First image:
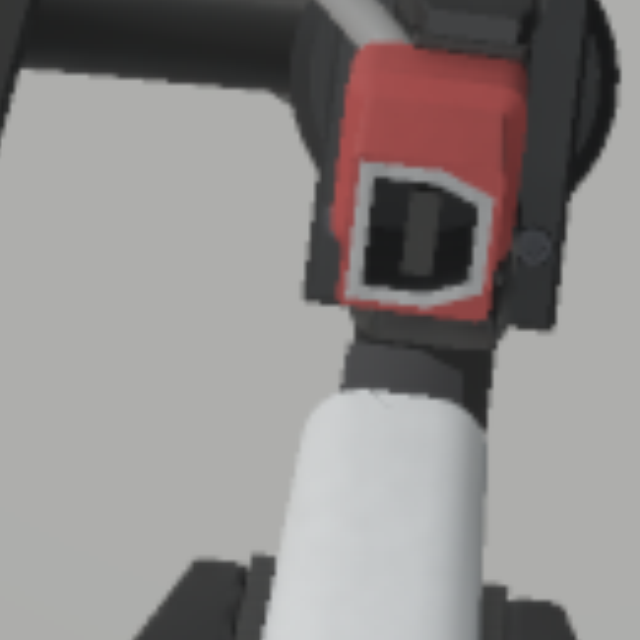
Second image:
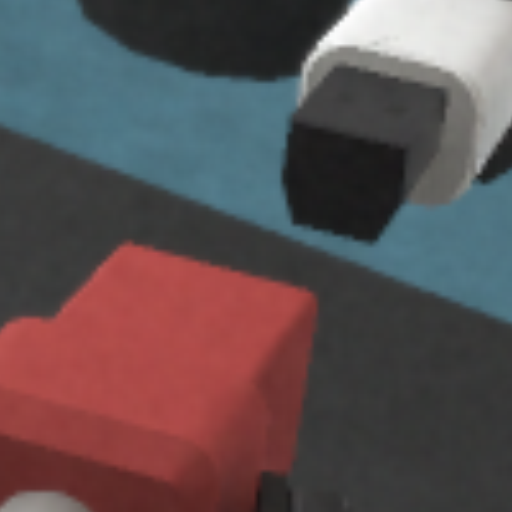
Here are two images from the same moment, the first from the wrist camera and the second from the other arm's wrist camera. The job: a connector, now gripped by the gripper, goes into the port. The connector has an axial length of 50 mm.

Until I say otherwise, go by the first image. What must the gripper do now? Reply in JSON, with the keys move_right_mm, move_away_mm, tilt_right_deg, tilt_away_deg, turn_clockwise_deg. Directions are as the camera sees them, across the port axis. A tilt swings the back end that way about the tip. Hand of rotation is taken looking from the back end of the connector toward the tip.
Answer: {"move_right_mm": 0.0, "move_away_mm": 0.0, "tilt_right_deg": 0, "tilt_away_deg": 0, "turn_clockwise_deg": 0}
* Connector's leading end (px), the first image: (400, 406)
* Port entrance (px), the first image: (420, 237)
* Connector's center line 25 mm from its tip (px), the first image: (375, 604)
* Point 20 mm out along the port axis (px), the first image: (407, 349)
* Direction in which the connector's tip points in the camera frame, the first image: [0.04, -0.22, 0.97]
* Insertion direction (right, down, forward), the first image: [0.04, -0.22, 0.97]
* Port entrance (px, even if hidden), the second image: (204, 358)
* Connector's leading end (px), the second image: (340, 183)
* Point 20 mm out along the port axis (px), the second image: (302, 231)
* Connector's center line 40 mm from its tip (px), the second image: (474, 10)
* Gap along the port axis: 0.0289 m
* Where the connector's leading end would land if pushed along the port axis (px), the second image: (204, 358)
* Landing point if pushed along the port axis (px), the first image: (420, 237)
